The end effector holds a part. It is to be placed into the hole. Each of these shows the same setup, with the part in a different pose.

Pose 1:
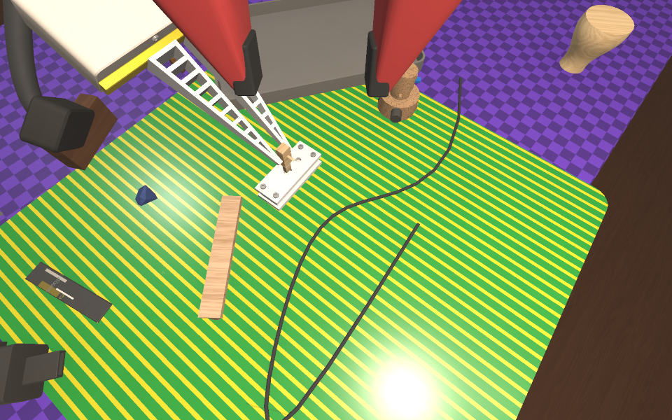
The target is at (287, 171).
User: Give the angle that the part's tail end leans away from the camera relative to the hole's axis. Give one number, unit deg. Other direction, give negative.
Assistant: 0
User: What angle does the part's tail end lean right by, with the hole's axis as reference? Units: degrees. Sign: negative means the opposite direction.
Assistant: 0
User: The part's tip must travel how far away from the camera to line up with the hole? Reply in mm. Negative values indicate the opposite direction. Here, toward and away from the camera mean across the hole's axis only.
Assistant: 0.0

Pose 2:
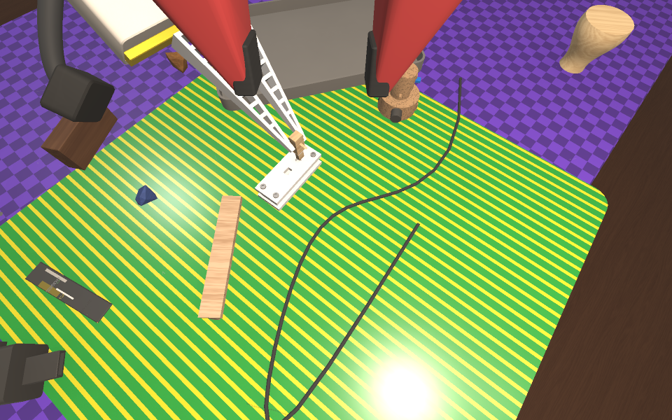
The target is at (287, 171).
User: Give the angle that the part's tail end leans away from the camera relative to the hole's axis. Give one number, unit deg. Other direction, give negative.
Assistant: -2
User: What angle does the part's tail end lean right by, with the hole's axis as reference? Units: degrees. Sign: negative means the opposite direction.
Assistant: -2
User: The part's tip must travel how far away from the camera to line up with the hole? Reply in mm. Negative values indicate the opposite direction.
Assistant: -9.0

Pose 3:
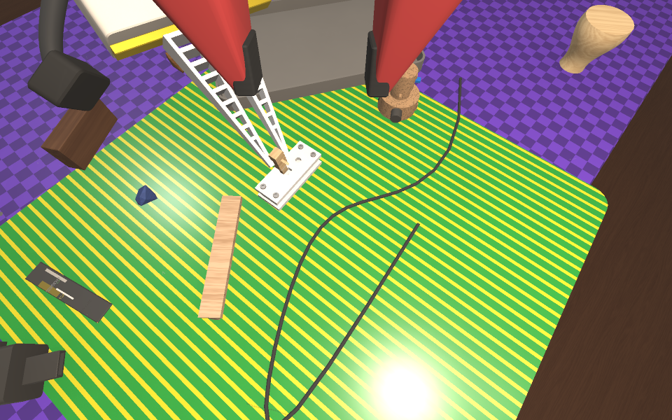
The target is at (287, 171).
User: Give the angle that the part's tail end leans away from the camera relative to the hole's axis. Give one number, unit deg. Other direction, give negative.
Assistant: -5
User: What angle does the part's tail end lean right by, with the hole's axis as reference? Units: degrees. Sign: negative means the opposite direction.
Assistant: -6
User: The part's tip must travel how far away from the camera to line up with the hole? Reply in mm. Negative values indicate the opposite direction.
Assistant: 2.6

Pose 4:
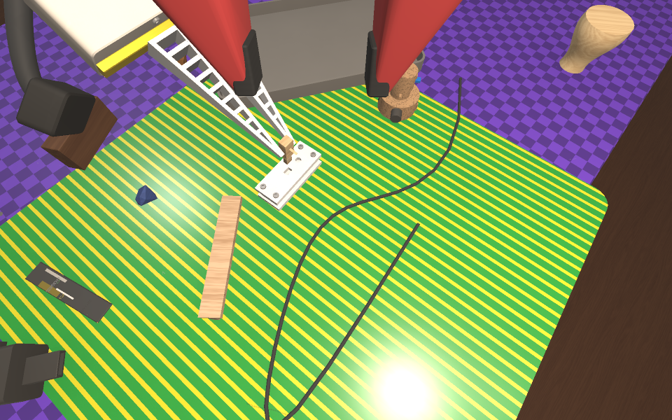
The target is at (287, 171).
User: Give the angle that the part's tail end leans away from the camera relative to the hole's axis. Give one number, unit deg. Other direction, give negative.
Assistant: -5
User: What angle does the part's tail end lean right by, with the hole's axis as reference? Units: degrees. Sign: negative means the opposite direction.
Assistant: 3
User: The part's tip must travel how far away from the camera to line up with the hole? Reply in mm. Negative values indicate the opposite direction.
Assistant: -2.7

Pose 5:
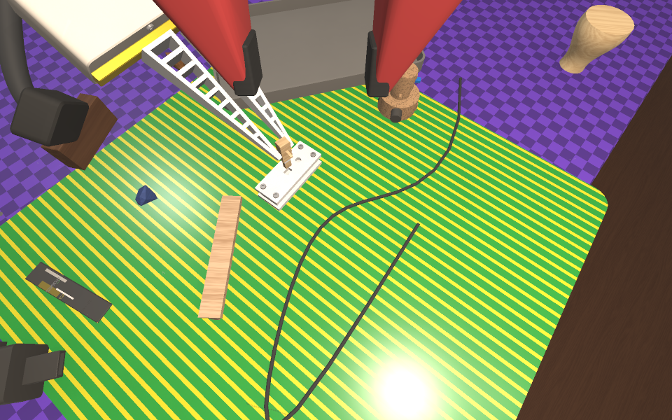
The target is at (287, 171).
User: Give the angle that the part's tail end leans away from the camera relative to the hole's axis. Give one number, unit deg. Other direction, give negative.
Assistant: 2
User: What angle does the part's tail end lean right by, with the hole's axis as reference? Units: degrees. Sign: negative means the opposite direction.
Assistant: 0
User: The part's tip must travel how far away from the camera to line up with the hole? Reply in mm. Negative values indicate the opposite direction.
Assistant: 1.0

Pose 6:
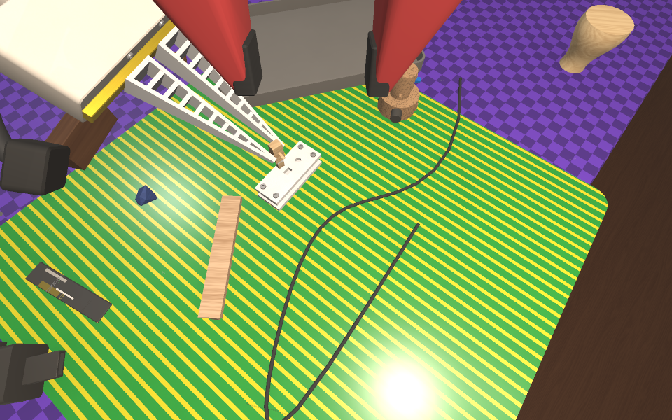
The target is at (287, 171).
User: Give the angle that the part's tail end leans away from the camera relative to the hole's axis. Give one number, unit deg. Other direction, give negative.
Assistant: 0
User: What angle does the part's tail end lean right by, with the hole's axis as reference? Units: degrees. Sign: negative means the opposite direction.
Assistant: 0
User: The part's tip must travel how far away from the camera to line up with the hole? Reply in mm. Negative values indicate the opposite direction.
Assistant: -6.3
